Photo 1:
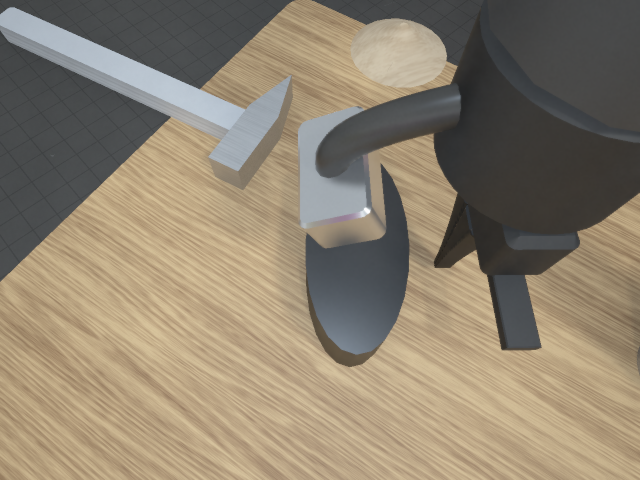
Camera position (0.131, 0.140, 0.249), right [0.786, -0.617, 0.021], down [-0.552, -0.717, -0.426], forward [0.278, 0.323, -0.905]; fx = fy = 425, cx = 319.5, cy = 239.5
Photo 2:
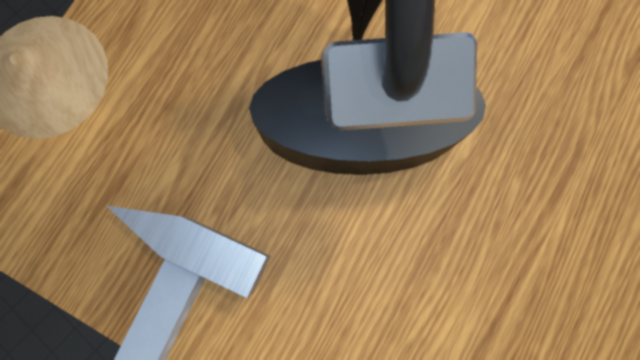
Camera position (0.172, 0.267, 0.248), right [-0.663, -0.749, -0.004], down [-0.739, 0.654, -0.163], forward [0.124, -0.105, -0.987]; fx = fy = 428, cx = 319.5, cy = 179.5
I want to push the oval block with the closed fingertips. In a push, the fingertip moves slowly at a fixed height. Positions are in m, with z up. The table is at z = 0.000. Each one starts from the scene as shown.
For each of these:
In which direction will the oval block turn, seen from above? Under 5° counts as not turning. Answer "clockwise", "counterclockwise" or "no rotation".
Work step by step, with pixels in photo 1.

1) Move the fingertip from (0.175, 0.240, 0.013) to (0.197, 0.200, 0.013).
Center of mass: (354, 256)
Path: (267, 247) to (337, 275)
Looking along the push, its line passes 0.013 m right of the center of mass.
Pushing on the right turns it counterclockwise.
Answer: counterclockwise

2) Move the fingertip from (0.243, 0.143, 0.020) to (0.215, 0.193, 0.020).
Center of mass: (354, 256)
Path: (465, 299) to (369, 262)
The line of the push goes through the center of mass.
That leaves almost no lever to turn it.
Answer: no rotation

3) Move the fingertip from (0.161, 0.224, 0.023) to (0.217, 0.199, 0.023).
Center of mass: (354, 256)
Path: (260, 274) to (365, 250)
Looking along the push, its line passes 0.001 m left of the center of mass.
That leaves almost no lever to turn it.
Answer: no rotation

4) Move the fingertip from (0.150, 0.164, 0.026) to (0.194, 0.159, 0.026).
Center of mass: (354, 256)
Path: (310, 373) to (382, 327)
Looking along the push, its line passes 0.044 m right of the center of mass.
Pushing on the right turns it counterclockwise.
Answer: counterclockwise

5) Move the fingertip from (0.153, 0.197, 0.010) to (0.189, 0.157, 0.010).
Center of mass: (354, 256)
Path: (279, 326) to (373, 342)
Looking along the push, its line passes 0.046 m right of the center of mass.
Pushing on the right turns it counterclockwise.
Answer: counterclockwise
